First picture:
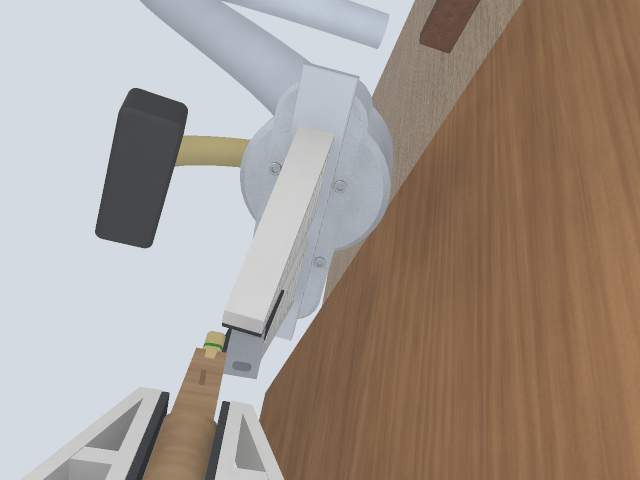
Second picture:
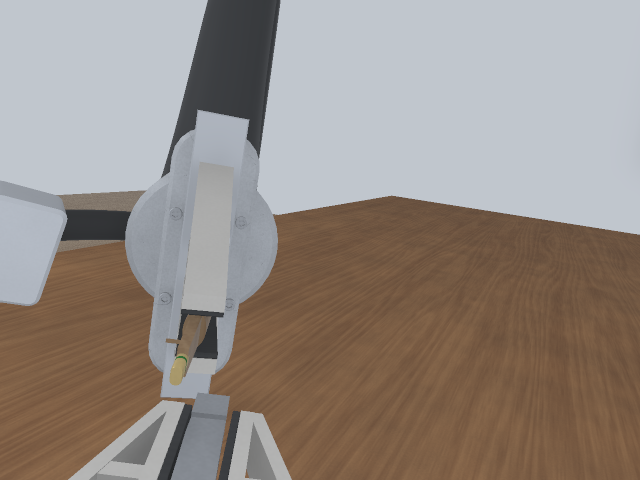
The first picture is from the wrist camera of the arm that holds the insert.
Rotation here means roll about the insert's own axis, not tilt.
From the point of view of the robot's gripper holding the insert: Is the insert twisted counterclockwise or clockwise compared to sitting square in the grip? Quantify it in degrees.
0.0 degrees

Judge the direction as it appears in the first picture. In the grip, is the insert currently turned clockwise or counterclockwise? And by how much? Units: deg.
0.0 degrees

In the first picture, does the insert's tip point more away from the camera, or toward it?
away
